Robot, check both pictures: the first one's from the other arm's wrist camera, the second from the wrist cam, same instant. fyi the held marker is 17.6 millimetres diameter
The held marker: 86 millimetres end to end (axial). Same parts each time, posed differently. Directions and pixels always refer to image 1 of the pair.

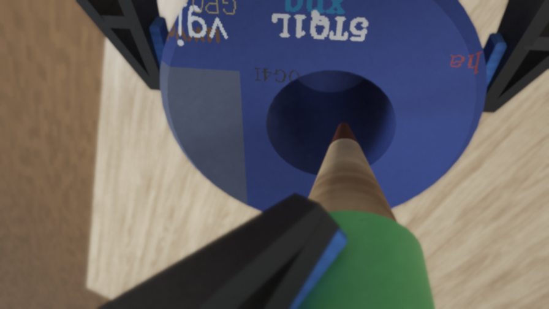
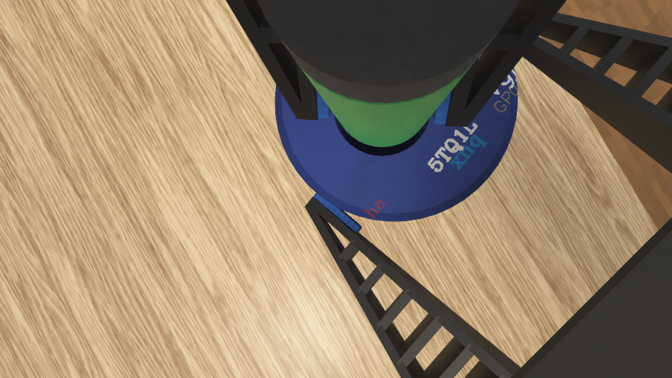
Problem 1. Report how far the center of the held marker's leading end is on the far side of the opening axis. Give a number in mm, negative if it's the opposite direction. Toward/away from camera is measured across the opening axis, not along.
-2
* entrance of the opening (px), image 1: [329, 128]
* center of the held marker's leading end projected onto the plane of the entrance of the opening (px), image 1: [343, 121]
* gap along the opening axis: 2 mm

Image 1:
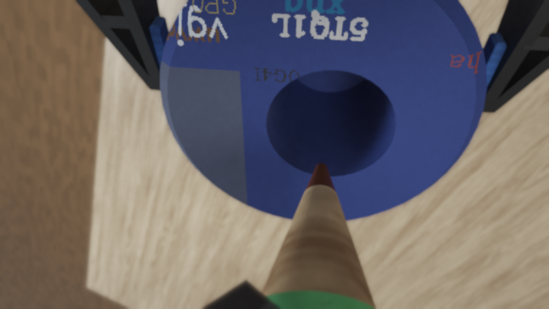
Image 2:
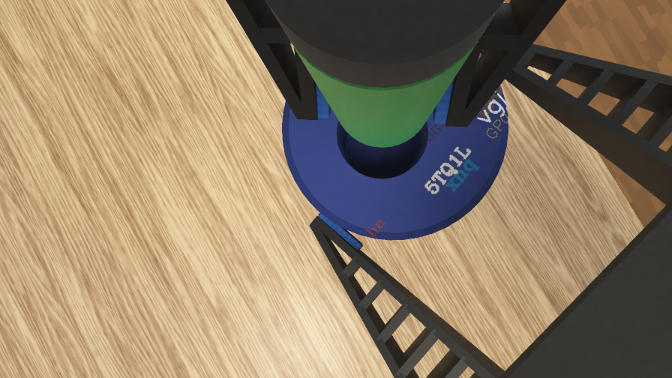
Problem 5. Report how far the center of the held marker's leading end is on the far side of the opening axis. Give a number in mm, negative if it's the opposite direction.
1
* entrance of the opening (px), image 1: [329, 128]
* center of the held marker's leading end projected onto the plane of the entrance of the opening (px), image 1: [323, 132]
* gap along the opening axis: 10 mm

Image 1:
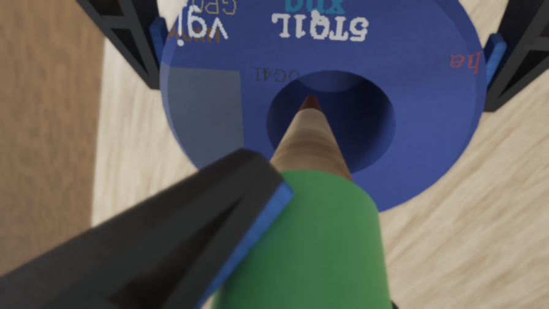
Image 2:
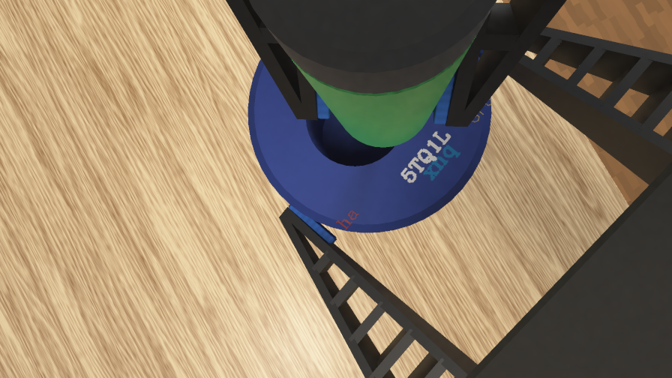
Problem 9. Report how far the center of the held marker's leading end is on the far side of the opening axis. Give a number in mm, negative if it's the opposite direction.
-6
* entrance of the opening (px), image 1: [329, 128]
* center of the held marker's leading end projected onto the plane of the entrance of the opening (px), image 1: [311, 98]
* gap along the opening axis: 0 mm
